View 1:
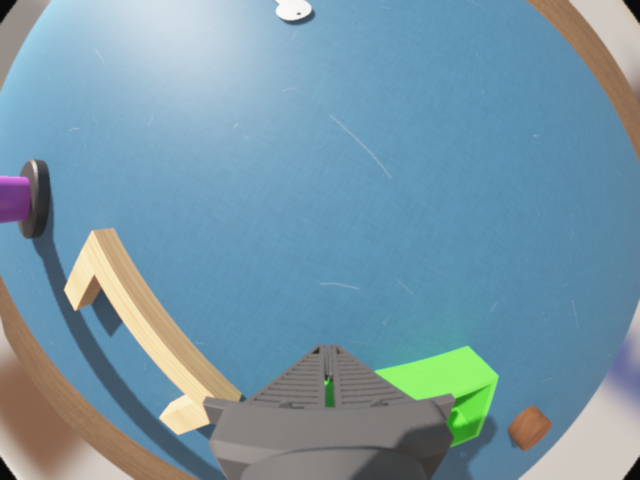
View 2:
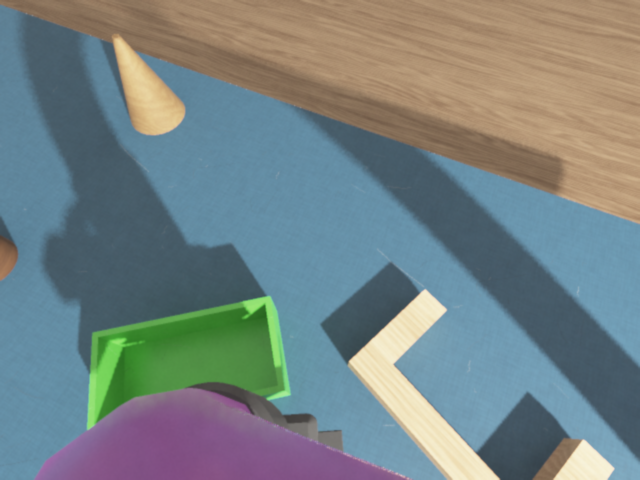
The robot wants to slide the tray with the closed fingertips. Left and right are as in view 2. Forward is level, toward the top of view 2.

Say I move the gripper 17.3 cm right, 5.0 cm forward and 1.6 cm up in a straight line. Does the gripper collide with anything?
Yes.
